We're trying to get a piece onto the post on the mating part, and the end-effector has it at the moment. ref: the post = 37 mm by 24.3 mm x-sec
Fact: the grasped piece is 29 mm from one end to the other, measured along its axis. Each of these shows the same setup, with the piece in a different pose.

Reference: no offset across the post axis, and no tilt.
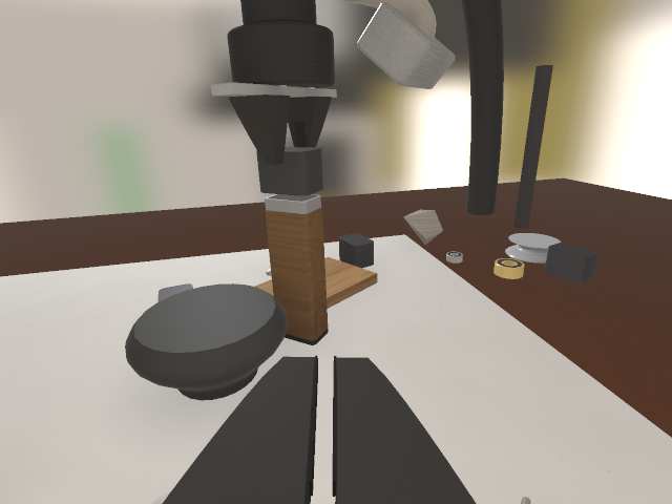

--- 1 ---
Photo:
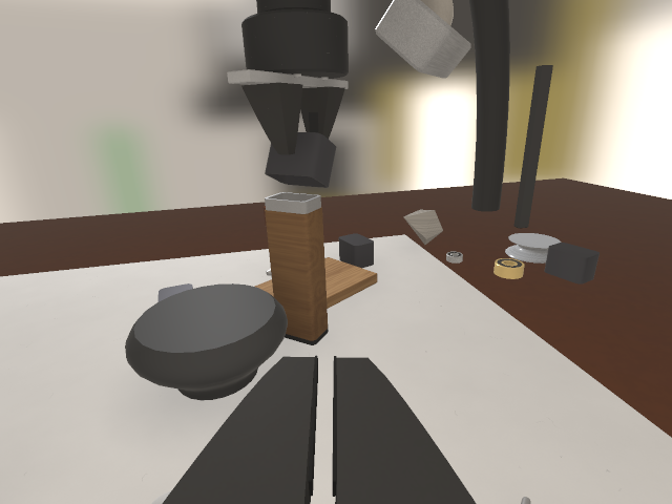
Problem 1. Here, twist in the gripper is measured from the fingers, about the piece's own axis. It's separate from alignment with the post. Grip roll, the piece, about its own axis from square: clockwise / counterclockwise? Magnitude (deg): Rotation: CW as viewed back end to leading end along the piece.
0°
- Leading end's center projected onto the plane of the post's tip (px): (298, 198)
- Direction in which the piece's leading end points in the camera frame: [-0.19, 0.98, -0.05]
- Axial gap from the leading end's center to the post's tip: 13.0 mm

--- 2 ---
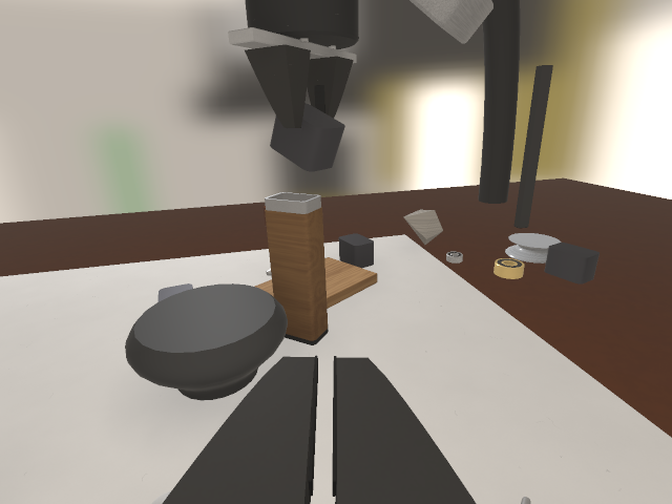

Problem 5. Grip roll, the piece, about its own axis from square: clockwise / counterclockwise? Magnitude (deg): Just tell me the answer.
Clockwise, 10°
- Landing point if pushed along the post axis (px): (304, 198)
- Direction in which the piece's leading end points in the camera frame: [-0.28, 0.78, 0.56]
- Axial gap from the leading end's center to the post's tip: 29.7 mm

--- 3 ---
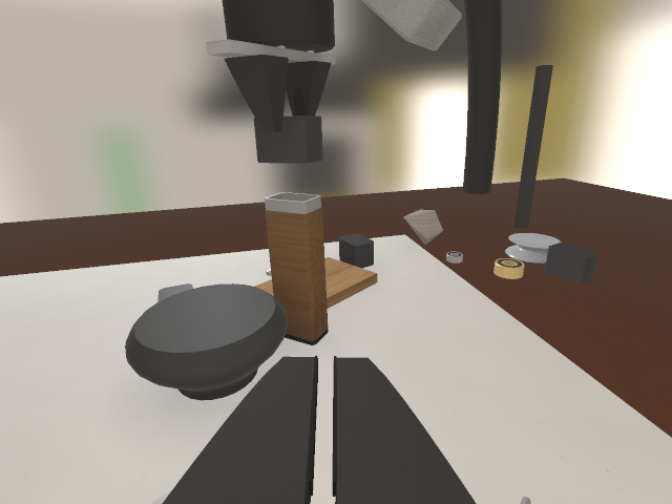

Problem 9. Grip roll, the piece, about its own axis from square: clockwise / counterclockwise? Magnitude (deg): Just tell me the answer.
0°
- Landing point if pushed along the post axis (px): (293, 197)
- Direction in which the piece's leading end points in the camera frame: [0.03, 0.95, 0.31]
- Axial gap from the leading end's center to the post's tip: 26.1 mm

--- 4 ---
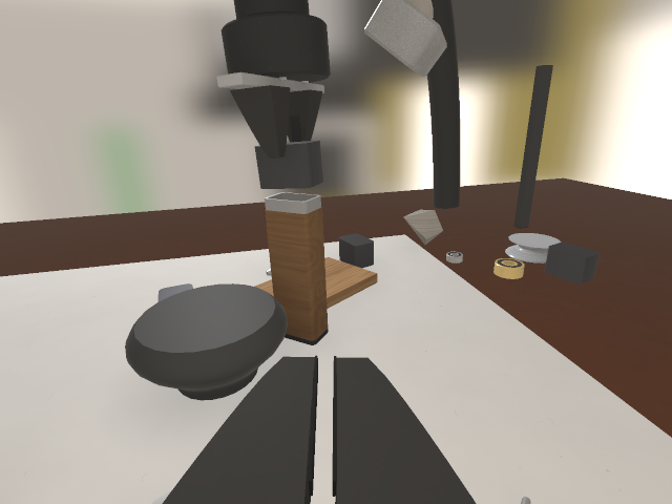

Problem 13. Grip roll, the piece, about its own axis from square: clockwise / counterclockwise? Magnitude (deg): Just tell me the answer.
0°
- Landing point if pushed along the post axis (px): (293, 196)
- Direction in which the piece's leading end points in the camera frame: [0.08, 0.94, 0.33]
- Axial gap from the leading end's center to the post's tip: 8.6 mm

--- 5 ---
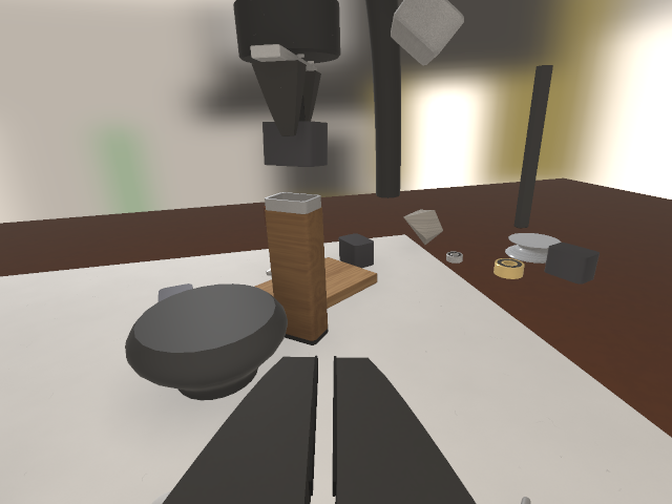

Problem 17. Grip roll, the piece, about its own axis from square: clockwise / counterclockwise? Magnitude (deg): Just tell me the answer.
Clockwise, 22°
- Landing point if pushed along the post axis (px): (298, 195)
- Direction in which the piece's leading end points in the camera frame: [-0.01, 0.96, 0.29]
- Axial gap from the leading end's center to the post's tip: 22.3 mm
